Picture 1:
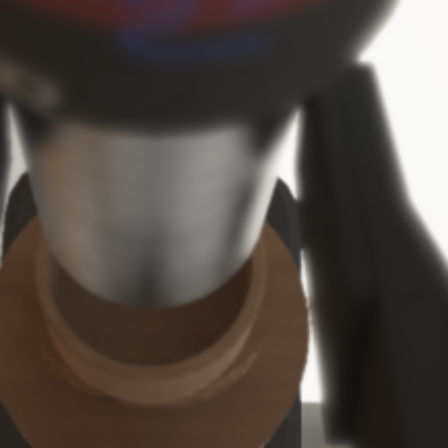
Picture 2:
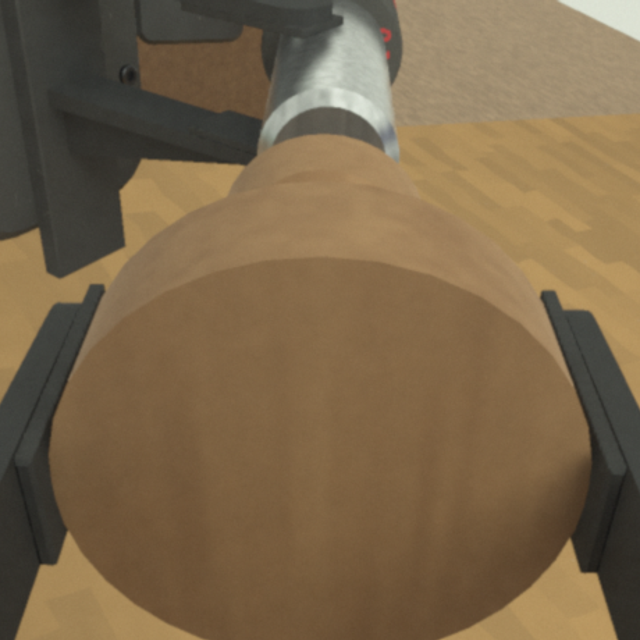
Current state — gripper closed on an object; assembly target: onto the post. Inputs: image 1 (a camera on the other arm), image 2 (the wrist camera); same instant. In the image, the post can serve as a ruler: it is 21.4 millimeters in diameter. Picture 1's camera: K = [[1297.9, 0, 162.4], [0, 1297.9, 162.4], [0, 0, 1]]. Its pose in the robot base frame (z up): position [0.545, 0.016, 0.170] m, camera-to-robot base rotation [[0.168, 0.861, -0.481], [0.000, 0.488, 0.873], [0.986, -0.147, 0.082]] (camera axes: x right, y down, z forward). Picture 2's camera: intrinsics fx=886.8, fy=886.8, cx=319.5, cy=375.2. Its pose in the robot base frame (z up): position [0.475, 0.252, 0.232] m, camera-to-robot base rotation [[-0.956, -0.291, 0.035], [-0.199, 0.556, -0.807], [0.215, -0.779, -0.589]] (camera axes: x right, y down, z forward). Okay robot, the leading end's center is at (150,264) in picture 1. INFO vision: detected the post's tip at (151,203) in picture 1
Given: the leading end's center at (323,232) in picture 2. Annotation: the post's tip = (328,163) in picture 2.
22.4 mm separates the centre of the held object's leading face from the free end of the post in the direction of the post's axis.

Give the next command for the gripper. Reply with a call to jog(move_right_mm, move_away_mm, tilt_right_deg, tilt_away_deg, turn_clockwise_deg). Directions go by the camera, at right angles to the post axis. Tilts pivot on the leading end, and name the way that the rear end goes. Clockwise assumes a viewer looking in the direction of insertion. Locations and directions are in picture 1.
jog(0.0, 0.3, 0, -1, 0)
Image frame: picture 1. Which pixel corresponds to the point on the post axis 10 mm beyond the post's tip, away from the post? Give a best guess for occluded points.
(150,231)
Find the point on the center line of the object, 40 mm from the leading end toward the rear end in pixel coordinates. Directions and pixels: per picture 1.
(148,331)
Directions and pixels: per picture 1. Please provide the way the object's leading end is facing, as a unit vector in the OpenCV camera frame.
[0.02, -0.31, -0.95]
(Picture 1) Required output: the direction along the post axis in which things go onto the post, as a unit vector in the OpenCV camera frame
[0.02, -0.32, -0.95]
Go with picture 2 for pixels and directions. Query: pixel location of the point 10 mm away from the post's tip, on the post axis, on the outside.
(327,192)
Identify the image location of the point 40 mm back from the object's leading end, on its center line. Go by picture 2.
(320,430)
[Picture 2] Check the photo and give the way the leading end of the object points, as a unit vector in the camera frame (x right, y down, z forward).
[0.01, -0.59, 0.81]
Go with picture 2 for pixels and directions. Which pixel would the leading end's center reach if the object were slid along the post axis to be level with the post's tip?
(326,163)
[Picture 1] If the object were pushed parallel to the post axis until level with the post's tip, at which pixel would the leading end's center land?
(151,206)
